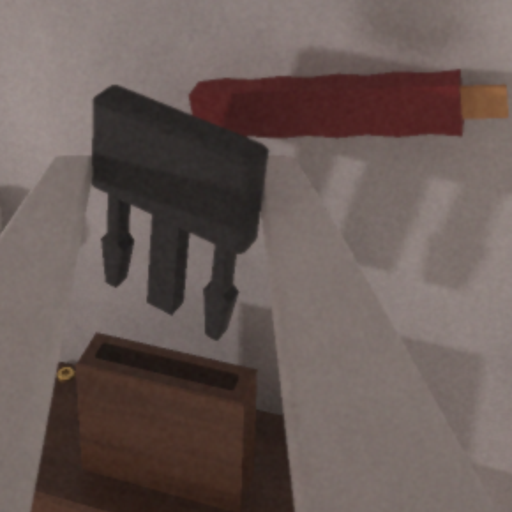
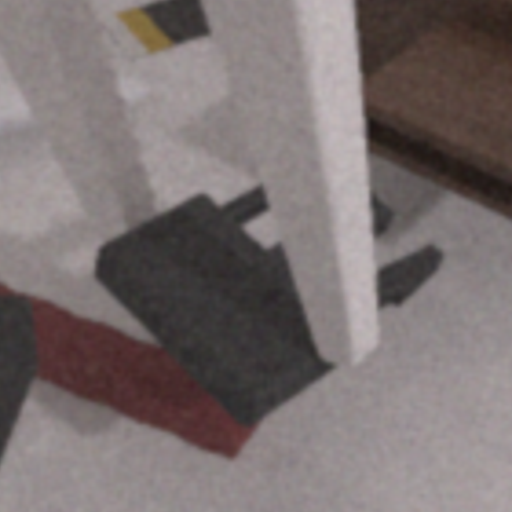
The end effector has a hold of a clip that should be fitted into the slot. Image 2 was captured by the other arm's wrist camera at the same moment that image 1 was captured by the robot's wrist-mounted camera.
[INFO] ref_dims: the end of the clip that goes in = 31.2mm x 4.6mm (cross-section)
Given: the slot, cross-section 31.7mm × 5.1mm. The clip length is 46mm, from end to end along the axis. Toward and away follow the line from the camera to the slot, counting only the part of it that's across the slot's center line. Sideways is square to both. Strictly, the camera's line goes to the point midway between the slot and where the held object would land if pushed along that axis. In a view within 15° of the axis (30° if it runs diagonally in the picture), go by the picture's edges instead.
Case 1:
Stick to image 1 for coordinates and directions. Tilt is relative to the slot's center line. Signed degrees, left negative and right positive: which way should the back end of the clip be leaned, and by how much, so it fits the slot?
-4°
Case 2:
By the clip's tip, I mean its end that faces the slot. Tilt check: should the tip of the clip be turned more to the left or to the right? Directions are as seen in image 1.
right
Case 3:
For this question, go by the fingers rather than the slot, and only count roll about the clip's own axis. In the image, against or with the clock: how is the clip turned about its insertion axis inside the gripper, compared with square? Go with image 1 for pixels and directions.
with the clock
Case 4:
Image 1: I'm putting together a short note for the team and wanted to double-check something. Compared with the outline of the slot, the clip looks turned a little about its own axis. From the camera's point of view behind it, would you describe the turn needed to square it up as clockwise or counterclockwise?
Counterclockwise
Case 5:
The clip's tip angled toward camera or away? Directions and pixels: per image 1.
away
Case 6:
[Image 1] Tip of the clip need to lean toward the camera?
Yes
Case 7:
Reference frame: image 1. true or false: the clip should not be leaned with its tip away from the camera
true
